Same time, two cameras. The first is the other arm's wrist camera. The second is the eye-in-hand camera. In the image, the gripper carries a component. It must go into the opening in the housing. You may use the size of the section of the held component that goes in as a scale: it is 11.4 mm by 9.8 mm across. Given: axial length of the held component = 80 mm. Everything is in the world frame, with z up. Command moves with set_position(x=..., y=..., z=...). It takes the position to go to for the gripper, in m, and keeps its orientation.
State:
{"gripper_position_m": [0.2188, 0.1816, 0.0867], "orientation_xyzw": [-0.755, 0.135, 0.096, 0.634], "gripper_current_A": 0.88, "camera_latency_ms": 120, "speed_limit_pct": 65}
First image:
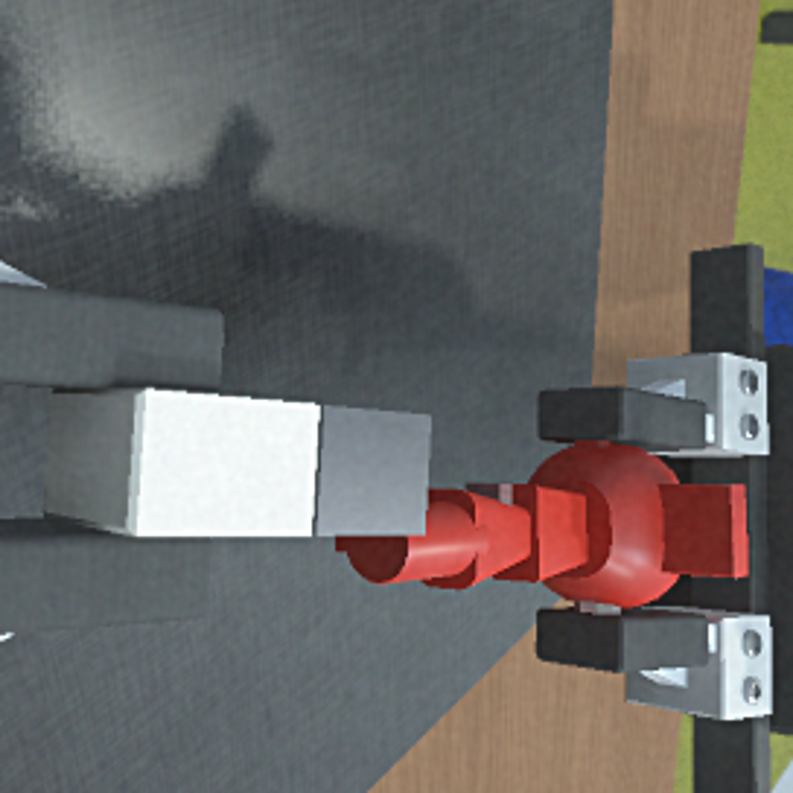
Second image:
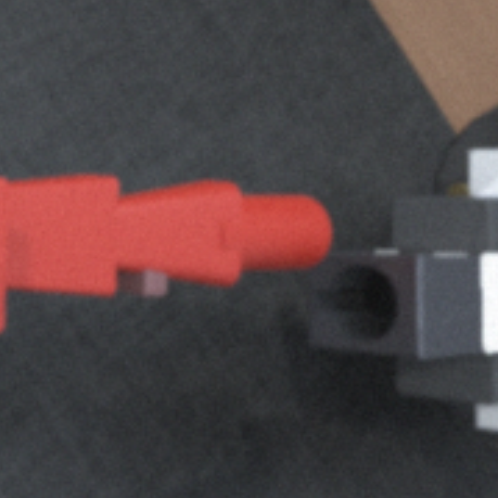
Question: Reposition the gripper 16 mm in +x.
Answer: set_position(x=0.2348, y=0.1816, z=0.0867)
